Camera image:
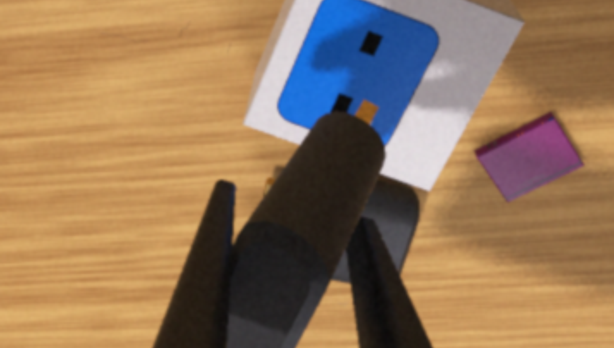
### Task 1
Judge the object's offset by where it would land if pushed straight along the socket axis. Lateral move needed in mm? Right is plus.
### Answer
2 mm
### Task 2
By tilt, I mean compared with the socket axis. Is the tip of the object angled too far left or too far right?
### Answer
Too far right
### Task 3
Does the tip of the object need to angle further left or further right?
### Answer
Further left
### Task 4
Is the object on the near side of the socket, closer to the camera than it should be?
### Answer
No
